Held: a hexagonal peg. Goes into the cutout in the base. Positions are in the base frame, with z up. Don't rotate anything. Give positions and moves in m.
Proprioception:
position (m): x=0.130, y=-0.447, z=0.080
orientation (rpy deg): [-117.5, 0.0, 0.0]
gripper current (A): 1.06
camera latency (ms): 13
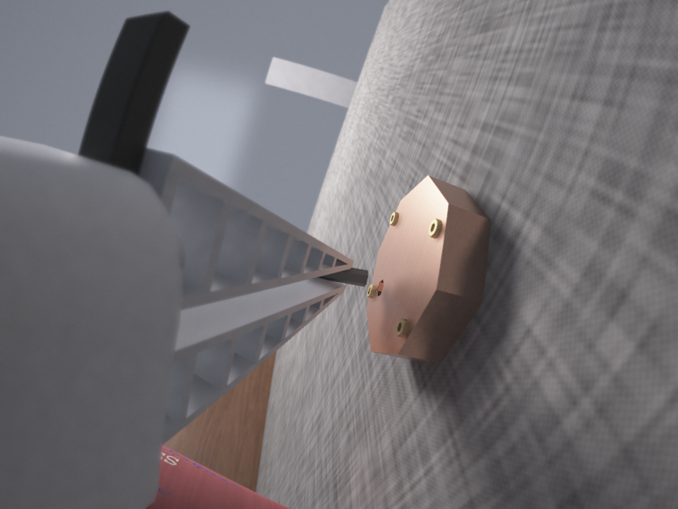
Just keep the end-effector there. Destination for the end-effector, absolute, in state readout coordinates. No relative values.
x=0.130, y=-0.447, z=0.080
